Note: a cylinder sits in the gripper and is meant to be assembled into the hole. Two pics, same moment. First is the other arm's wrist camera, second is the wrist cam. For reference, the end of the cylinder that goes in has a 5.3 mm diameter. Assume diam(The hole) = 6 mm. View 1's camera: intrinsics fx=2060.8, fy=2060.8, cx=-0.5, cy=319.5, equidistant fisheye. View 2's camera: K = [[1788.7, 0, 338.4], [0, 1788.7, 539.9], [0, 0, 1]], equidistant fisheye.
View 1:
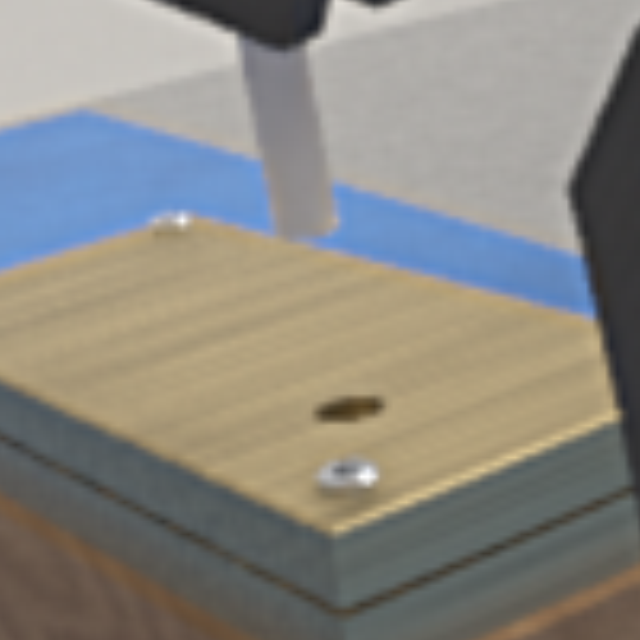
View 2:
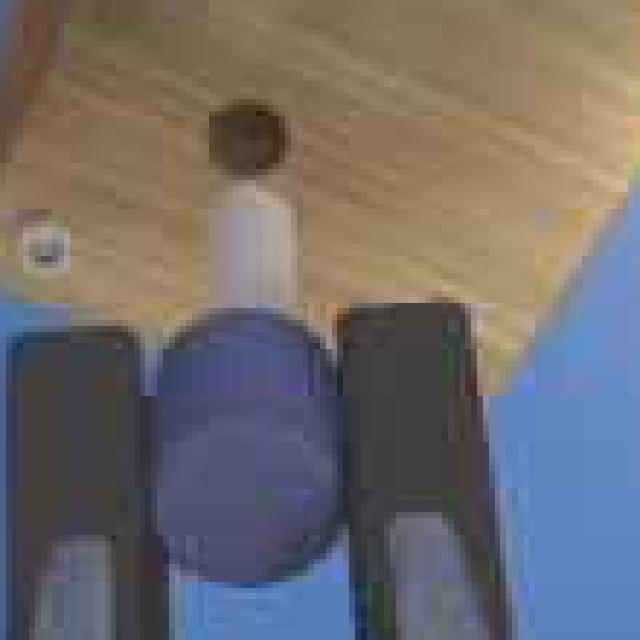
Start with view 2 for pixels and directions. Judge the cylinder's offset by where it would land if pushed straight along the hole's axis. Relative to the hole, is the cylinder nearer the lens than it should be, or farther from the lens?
Nearer
